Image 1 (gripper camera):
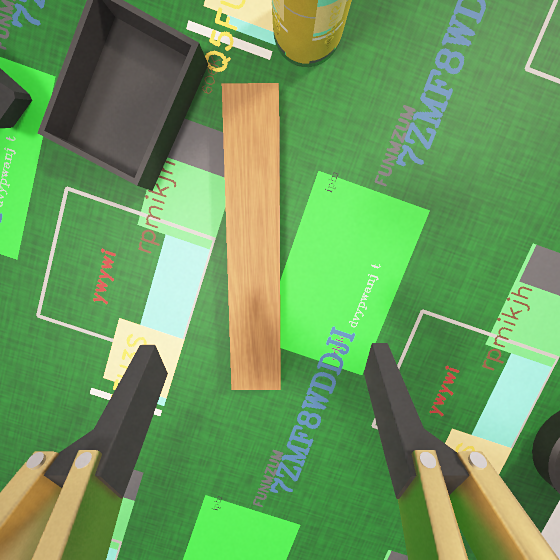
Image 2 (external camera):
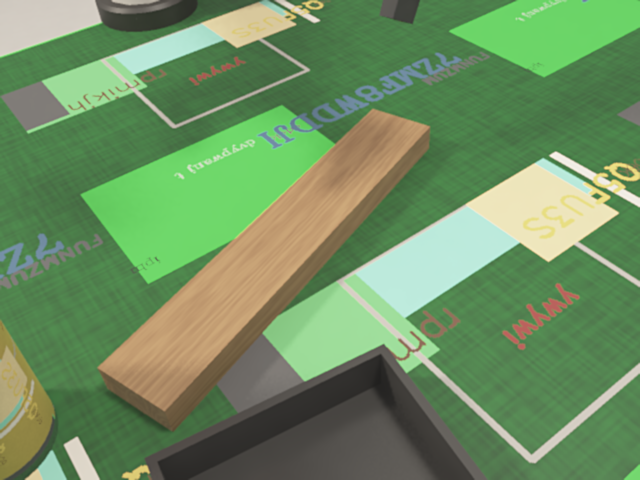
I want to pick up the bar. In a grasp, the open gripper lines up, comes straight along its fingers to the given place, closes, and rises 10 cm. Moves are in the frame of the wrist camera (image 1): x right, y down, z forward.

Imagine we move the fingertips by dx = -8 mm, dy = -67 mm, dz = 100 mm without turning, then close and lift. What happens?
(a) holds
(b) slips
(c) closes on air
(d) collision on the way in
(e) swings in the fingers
a

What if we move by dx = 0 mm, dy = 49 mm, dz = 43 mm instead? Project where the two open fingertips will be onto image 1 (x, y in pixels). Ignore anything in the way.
[190, 420] and [346, 420]

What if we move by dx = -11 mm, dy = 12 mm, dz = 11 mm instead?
[148, 378] and [338, 377]

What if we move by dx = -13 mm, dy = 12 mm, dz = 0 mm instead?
[134, 385] and [339, 384]

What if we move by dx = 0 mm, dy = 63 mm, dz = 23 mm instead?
[179, 465] and [354, 465]

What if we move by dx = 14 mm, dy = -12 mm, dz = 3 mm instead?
[193, 332] and [394, 330]

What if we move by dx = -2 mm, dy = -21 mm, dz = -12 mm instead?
[146, 318] and [371, 316]

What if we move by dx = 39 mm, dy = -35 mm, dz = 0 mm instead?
[246, 283] and [453, 281]
